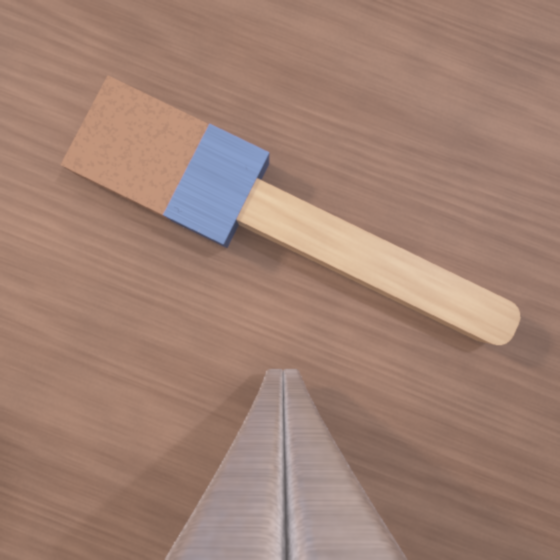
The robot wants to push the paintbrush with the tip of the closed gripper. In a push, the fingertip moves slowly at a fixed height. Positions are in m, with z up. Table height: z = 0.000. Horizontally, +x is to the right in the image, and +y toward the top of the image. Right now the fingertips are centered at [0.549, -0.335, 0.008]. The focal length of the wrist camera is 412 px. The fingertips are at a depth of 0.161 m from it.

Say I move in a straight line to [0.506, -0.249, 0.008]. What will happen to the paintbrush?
It slides, and turns clockwise by about 20° (seen from above).

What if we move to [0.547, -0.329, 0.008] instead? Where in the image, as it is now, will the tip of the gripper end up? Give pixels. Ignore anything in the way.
[277, 360]
